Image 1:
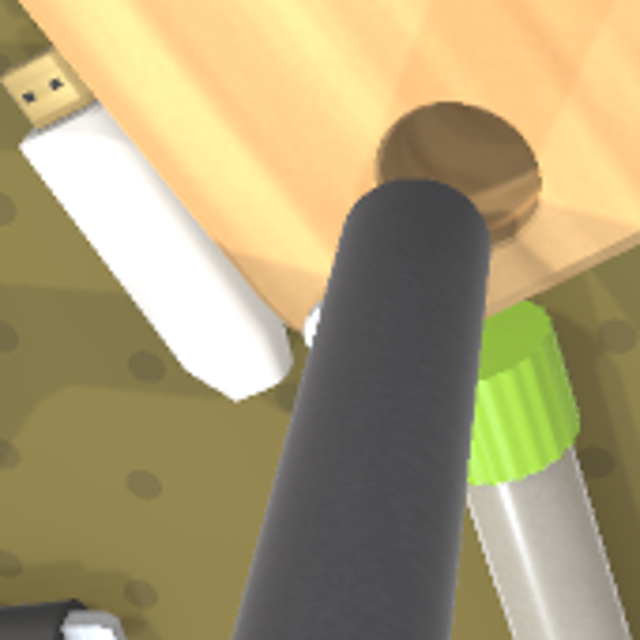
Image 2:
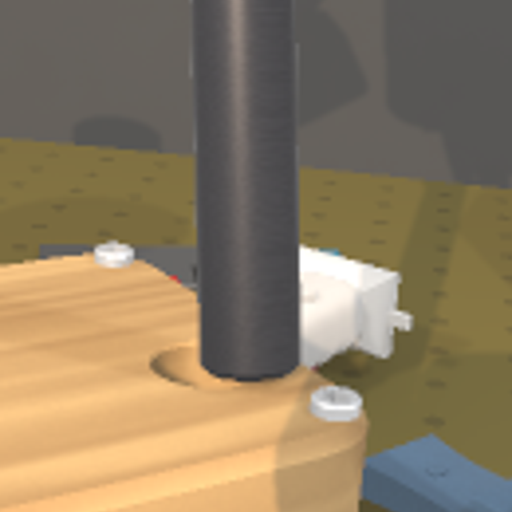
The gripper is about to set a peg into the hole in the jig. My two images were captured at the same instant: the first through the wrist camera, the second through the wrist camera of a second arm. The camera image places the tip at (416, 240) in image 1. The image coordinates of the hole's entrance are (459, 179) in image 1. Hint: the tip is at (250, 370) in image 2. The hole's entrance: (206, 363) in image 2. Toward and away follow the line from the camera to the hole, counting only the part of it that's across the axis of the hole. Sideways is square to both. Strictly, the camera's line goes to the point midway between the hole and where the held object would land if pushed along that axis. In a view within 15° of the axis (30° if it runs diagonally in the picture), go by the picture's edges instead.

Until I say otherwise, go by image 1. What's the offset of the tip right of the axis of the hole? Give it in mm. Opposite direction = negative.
-1.0

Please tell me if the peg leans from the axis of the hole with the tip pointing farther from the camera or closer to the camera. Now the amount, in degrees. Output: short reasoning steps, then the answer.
Tip at (416, 240)
30 mm back along its center line: (375, 466)
If it were straight, that would be at (296, 497)
The difference has a component of 53.8 px closer to the camera
At about 12.6 px/mm, that's 53.8 / 12.6 = 4.3 mm
Its rear end leans asin(4.3 / 30) = 8° that way, so its tip points farther from the camera
So: Farther, 8 degrees

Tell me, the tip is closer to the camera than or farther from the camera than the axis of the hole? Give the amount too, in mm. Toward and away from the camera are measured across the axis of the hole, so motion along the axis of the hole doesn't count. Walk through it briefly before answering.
Image 1: tip at (416, 240), hole at (459, 179)
Image 2: tip at (250, 370), hole at (206, 363)
Let g be the gap along the axis, d the offset away from image 1's camera, and s the offset to the right in image 1
s ≈ -1.0 mm
In image 1 it looks 5.5 mm out along the axis: 0.54 g + 0.84 d + 0.01 s = 5.5
In image 2 it looks -0.4 mm out along the axis: 0.91 g - 0.17 d + 0.37 s = -0.4
Solving: g = 1.1 mm, d = 5.9 mm
So: Farther, 5.9 mm

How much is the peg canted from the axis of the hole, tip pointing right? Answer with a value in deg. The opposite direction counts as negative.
-7

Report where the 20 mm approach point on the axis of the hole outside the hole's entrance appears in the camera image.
(390, 331)

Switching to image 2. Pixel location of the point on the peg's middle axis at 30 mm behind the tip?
(245, 96)

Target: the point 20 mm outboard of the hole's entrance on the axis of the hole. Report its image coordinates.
(216, 193)

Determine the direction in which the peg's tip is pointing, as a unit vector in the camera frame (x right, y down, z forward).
[0.03, 0.99, 0.16]

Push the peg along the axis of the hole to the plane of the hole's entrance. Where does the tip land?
(249, 378)

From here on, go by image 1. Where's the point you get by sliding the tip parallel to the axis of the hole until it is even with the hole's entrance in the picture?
(420, 233)

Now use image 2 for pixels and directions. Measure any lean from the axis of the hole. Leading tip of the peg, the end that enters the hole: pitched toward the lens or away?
Toward the lens
